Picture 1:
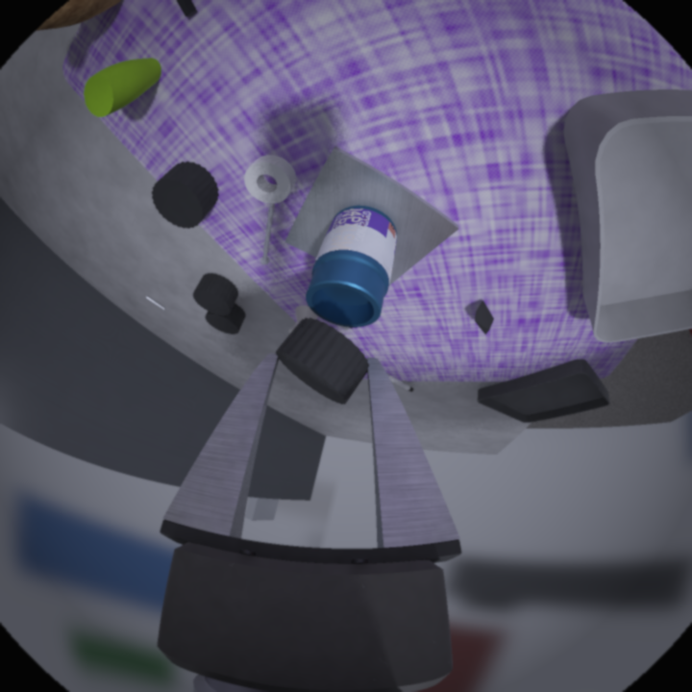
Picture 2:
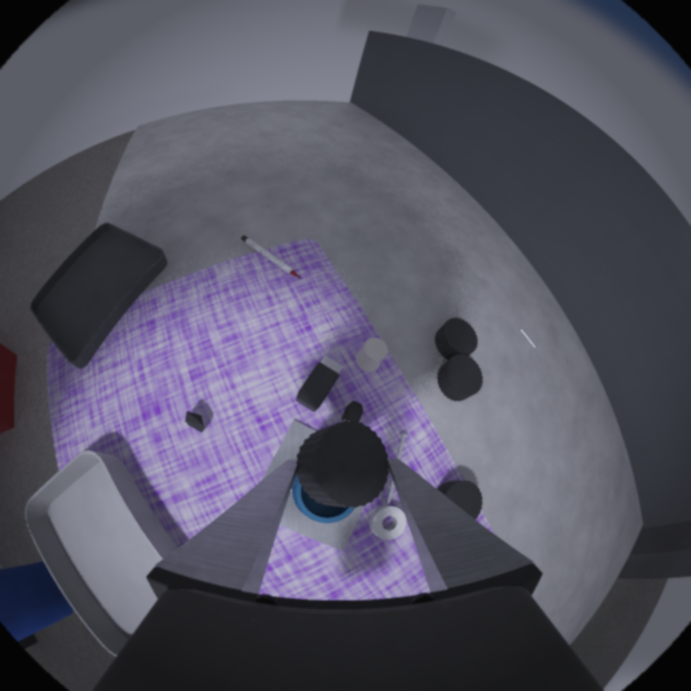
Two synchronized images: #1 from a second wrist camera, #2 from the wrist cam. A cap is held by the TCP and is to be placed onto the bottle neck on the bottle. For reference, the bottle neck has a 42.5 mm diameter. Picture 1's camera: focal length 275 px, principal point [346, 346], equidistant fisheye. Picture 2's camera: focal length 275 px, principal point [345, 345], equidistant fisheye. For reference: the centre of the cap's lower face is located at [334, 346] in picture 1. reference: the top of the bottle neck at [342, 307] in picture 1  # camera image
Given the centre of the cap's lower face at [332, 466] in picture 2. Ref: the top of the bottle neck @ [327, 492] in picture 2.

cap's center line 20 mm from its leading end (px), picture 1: [313, 374]
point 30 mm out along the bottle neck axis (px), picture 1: [329, 356]
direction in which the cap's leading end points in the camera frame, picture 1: [0.56, -0.76, 0.34]
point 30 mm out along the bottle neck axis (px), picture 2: [335, 496]
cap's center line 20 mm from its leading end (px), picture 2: [351, 464]
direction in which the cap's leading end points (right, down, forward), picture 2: [-0.54, 0.42, 0.73]
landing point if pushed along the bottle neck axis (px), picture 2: [328, 467]
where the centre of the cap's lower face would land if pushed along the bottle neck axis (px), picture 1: [340, 323]
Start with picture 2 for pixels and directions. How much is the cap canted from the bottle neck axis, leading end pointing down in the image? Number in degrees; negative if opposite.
3
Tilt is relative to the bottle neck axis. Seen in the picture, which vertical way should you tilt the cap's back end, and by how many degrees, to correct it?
Down, 3°
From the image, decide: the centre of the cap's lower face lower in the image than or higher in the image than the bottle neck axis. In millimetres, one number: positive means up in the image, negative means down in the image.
17.1
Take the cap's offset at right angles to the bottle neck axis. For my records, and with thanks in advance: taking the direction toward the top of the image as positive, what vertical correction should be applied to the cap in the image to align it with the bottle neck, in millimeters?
-17.1 mm
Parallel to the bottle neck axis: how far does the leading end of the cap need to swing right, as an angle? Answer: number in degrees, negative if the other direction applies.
21
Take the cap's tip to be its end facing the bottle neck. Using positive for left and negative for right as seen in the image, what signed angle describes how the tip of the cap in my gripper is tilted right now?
21°
